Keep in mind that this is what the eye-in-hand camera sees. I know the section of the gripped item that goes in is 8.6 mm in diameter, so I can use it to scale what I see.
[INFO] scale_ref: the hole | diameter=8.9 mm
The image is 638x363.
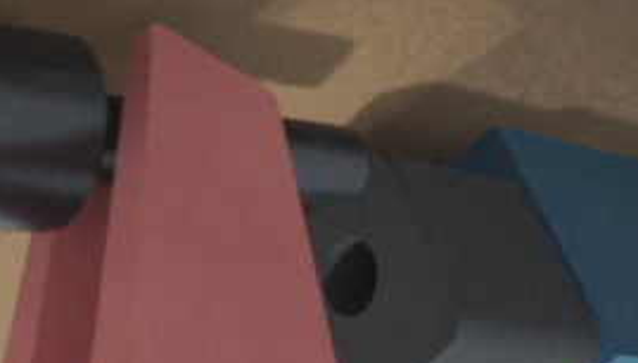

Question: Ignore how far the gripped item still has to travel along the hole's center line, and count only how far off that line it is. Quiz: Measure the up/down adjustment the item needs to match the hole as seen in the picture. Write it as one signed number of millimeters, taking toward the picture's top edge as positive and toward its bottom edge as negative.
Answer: -11.7 mm
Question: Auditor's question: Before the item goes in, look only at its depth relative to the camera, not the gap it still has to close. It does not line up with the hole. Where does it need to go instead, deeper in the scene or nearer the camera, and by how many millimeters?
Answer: Deeper in the scene, 7.4 mm
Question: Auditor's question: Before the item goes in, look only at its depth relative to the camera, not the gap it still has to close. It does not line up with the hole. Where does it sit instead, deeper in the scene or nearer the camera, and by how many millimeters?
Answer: Nearer the camera, 7.4 mm
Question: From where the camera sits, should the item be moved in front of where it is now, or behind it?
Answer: behind
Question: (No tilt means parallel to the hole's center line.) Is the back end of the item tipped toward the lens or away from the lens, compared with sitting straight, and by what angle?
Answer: Away from the lens, 4.1°
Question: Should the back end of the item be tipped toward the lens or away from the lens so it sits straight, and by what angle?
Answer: Toward the lens, 4.1°
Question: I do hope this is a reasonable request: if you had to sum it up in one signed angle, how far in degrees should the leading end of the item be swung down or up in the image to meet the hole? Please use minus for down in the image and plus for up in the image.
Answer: -3.9°
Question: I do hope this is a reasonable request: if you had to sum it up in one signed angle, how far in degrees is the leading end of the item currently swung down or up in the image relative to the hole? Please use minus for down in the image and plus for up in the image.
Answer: +3.9°
